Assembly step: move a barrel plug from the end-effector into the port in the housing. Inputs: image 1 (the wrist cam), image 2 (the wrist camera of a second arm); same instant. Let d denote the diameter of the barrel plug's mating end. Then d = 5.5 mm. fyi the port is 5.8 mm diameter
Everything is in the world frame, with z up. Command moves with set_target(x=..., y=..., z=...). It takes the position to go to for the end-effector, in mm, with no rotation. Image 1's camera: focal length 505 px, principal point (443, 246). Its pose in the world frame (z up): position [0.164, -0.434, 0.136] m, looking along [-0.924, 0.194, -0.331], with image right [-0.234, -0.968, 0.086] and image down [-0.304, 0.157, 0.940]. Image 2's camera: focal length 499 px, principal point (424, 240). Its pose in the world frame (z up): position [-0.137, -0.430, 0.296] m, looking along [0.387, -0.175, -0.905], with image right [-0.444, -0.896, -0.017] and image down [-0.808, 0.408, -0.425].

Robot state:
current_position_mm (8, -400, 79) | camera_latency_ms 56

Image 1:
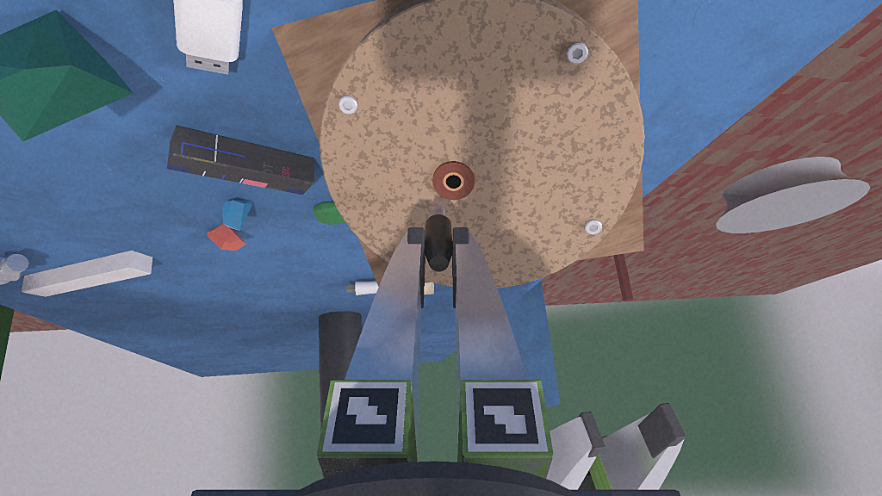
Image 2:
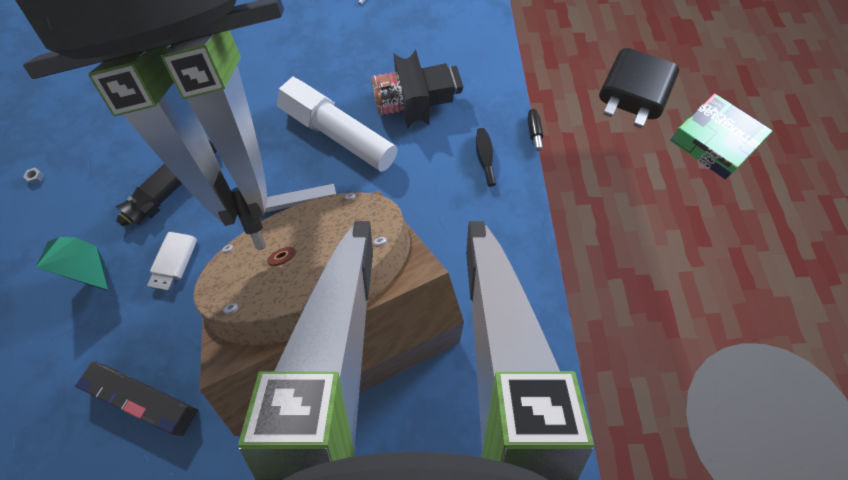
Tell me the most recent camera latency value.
56 ms
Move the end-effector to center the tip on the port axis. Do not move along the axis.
set_target(x=12, y=-407, z=76)
